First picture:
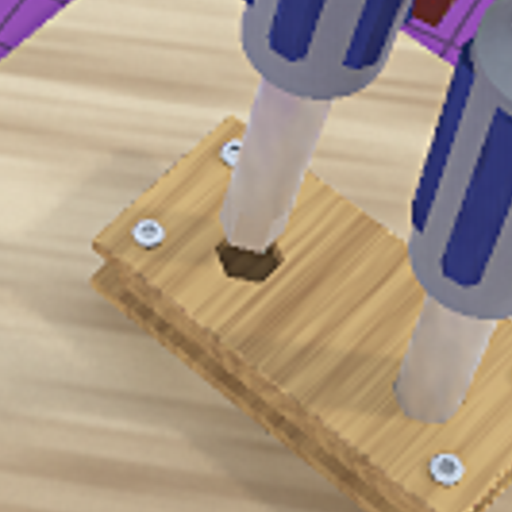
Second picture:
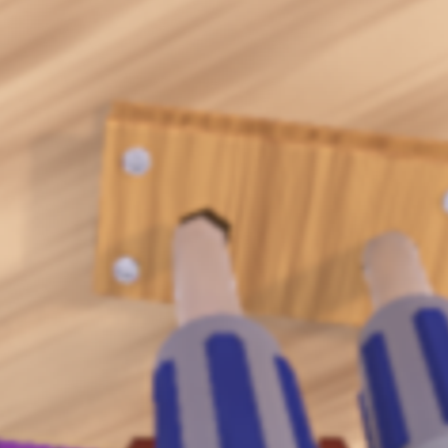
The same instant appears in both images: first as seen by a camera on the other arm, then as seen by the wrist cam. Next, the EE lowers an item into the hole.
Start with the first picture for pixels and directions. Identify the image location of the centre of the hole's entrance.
[249, 254]
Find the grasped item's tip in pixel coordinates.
[250, 226]
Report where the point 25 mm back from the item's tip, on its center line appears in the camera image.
[282, 130]
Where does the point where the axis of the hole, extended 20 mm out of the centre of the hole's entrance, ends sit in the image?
[263, 173]
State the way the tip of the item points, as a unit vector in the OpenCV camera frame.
[-0.03, 0.44, 0.90]
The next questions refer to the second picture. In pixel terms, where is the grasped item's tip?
[197, 242]
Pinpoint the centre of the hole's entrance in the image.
[204, 235]
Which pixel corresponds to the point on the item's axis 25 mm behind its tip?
[207, 307]
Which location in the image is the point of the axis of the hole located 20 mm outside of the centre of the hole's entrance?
[200, 281]
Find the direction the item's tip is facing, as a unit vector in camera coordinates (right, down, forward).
[-0.05, -0.53, 0.85]
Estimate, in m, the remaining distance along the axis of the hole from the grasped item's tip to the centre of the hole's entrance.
0.005 m
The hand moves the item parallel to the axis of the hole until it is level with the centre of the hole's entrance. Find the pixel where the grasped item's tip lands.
[198, 230]
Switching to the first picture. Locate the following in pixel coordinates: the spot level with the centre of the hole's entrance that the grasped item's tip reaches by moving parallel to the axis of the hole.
[246, 247]
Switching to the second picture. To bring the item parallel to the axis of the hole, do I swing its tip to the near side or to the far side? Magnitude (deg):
Far side, 1 degree
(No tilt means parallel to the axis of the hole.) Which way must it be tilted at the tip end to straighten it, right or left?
right
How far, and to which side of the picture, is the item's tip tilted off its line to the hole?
5° to the left
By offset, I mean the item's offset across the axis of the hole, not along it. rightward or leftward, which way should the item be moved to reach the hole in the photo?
rightward
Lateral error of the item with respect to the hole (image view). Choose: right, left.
Left
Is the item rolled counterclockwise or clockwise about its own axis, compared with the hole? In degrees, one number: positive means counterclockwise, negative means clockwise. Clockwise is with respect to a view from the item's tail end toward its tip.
0
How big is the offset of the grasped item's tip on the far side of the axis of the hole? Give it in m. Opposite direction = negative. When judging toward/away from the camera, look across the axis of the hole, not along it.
-0.001
